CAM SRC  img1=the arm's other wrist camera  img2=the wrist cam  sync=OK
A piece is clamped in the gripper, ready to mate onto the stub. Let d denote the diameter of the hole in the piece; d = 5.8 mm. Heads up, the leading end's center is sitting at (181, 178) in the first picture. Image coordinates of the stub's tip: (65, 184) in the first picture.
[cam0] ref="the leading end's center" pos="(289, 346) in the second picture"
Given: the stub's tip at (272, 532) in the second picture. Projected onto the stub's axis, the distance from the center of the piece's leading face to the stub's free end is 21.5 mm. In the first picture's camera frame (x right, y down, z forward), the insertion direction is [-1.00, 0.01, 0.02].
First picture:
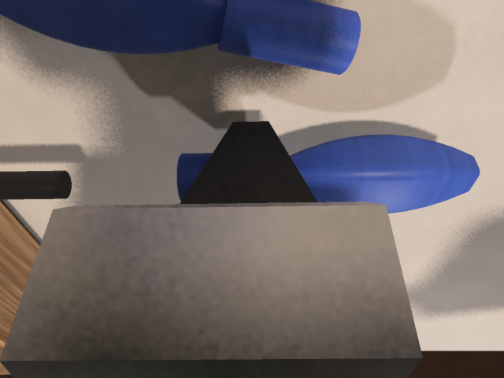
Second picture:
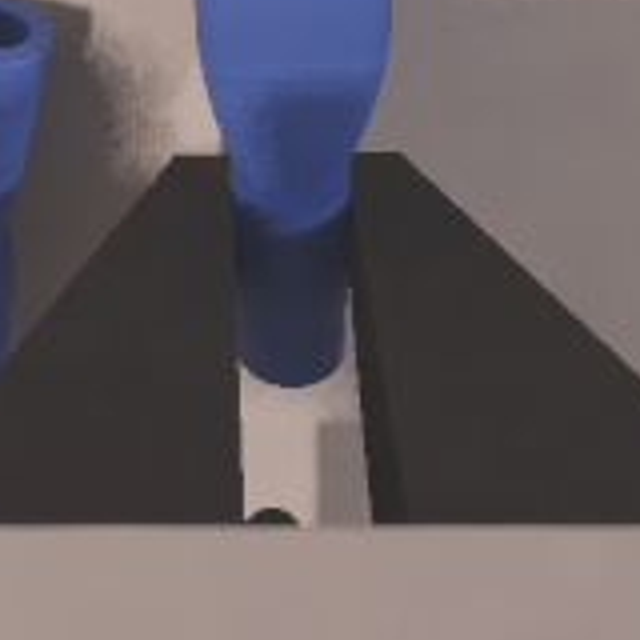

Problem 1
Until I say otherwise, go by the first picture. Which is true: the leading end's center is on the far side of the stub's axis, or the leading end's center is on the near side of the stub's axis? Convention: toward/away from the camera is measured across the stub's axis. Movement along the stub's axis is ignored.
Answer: Far side

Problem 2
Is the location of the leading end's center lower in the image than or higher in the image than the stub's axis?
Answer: Higher
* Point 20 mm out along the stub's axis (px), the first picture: (170, 183)
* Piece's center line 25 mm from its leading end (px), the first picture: (310, 176)
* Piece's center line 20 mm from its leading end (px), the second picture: (290, 170)
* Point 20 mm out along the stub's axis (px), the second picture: (272, 381)
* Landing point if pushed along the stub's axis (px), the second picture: (289, 509)
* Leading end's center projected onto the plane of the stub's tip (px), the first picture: (71, 179)

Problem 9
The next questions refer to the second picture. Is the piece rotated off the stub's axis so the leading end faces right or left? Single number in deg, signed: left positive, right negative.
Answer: 0.0
